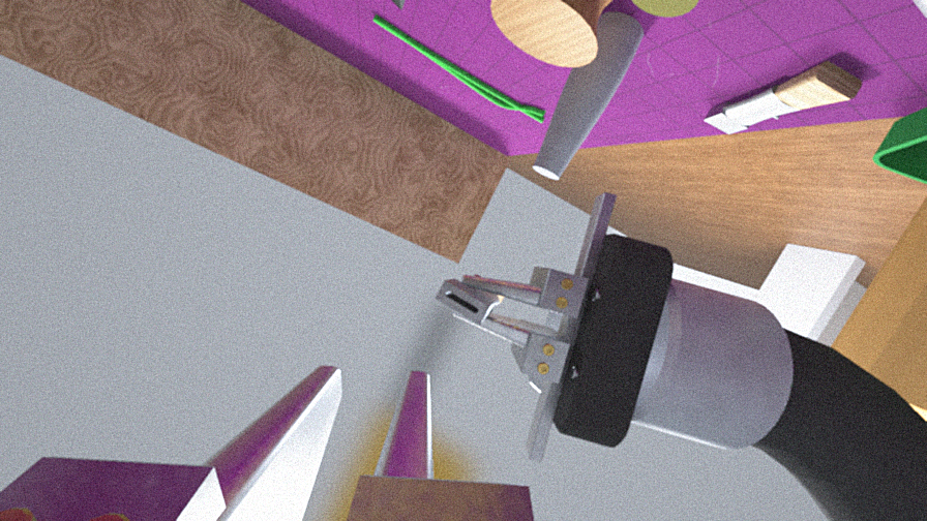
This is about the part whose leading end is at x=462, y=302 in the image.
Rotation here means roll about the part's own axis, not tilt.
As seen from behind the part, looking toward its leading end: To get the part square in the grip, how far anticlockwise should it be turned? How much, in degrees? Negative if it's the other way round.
-14
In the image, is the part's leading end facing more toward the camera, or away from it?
toward
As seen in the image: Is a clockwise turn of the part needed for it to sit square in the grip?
no
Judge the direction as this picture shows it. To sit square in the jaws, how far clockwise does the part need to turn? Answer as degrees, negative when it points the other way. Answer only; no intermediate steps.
-14
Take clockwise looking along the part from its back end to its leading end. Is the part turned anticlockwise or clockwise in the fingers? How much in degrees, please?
anticlockwise, 14°
